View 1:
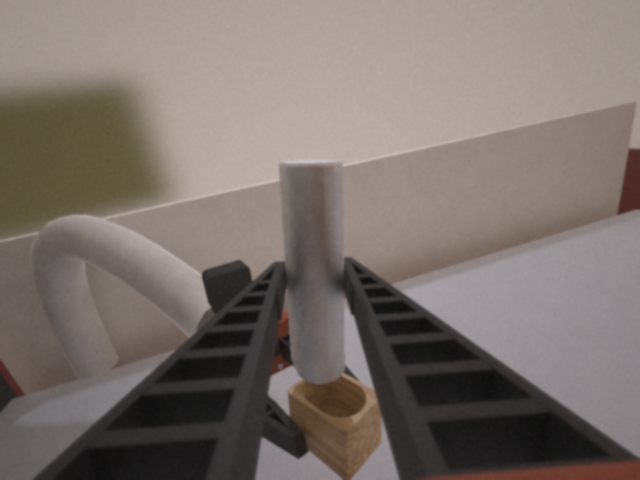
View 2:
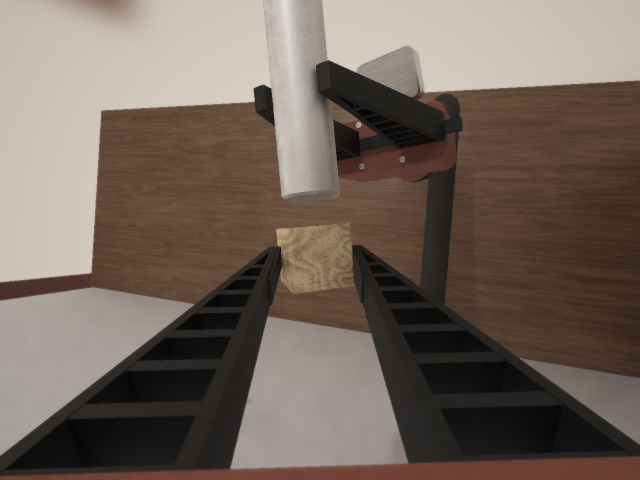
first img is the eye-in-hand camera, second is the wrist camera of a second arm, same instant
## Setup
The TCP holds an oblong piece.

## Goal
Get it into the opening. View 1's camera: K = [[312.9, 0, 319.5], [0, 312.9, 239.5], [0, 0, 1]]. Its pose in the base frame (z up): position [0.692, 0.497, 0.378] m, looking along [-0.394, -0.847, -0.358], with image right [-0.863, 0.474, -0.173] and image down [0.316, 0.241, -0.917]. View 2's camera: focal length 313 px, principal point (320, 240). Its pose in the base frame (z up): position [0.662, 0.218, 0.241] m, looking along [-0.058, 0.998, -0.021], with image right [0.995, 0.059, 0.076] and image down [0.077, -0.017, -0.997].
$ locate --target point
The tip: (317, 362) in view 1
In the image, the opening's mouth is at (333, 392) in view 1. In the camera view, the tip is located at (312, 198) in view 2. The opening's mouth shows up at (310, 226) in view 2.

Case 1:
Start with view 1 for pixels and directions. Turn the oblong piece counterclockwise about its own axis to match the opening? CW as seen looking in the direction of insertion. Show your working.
Across its tip, its midline runs from (296, 367) to (337, 357)
Matched to the opening, that would run from (301, 373) to (331, 352)
So it's rolled about 28° clockwise
Answer: yes
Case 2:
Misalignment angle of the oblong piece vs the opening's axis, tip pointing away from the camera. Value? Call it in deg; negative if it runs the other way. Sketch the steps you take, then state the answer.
If it were straight, the oblong piece would be seen about 54° from end-on
It's seen about 53° from end-on
Its rear end leans 54 - 53 = 1° closer to the camera, so its tip points farther from the camera
Answer: 1
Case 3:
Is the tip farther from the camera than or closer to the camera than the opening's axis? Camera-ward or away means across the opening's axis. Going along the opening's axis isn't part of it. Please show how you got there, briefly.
View 1: tip at (317, 362), opening at (333, 392)
View 2: tip at (312, 198), opening at (310, 226)
Let g be the gap along the axis, d the offset away from view 1's camera, and s the offset to the right in view 1
s ≈ -7.7 mm
In view 1 it looks 15.2 mm out along the axis: 0.75 g + 0.66 d + 0.02 s = 15.2
In view 2 it looks 13.3 mm out along the axis: 1.0 g = 13.3
Solving: g = 13.3 mm, d = 8.1 mm
Answer: farther
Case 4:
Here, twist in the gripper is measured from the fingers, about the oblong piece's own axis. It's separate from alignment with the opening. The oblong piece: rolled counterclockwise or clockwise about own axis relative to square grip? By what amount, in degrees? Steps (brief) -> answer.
Across its tip, its midline runs from (296, 367) to (337, 357)
Square in the fingers, that would run from (295, 363) to (338, 360)
So it's rolled about 16° counterclockwise
Answer: counterclockwise, 16 degrees
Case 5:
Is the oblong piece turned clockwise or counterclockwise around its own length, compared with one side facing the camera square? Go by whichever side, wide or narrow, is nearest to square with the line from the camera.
counterclockwise
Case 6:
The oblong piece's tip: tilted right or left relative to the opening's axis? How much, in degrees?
left, 1 degree
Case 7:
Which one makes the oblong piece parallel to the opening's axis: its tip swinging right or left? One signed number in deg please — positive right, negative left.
1
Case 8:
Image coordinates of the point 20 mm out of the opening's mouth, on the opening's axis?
(331, 359)
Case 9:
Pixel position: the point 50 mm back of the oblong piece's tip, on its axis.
(313, 276)
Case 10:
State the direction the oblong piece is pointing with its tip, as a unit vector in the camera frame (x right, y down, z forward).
[0.03, 0.96, 0.28]
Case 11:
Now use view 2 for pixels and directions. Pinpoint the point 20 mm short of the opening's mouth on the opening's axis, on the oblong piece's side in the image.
(306, 187)
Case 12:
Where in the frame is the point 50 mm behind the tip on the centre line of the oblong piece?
(302, 94)
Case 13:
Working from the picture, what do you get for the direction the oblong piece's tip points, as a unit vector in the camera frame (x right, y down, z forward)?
[0.09, 1.00, 0.02]
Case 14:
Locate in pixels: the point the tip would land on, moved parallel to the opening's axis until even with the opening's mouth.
(314, 226)
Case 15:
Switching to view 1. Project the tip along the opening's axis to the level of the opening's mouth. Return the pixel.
(318, 382)
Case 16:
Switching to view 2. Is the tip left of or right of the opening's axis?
right
